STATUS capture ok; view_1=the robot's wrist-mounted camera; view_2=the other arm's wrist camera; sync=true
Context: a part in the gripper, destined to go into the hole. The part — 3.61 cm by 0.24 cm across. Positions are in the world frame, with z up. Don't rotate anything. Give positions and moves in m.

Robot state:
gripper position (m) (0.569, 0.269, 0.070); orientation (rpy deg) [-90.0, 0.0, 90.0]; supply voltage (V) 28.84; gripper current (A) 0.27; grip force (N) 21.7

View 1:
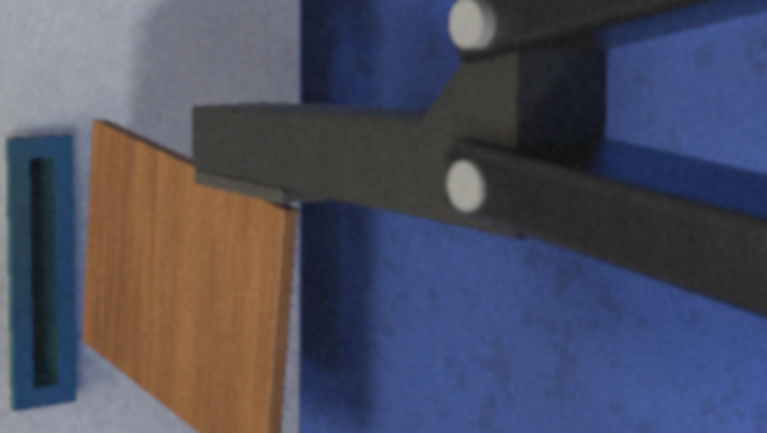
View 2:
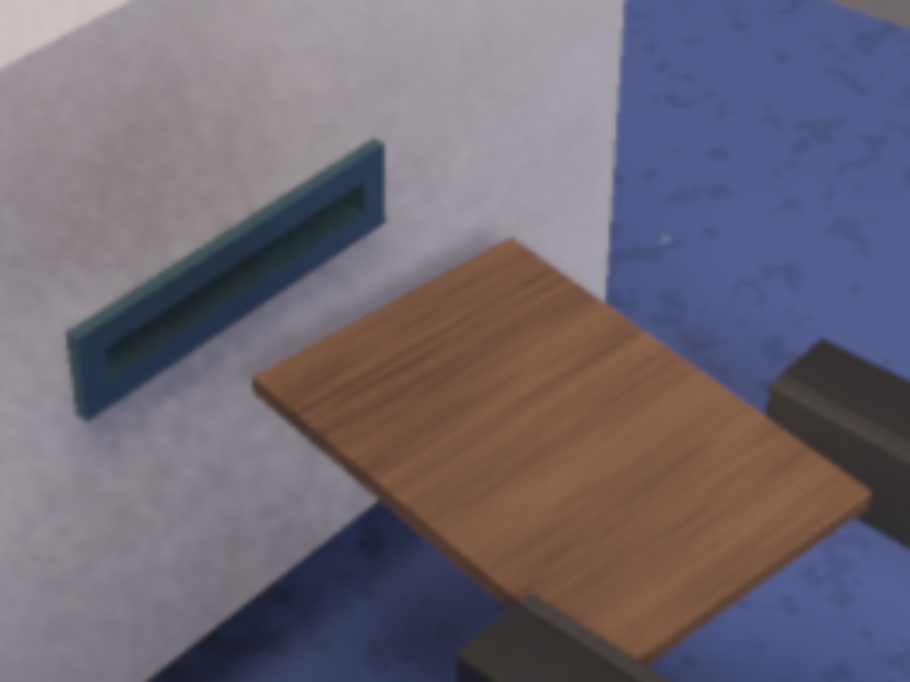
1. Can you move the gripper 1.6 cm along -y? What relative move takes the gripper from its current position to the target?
(0.000, -0.016, 0.000)
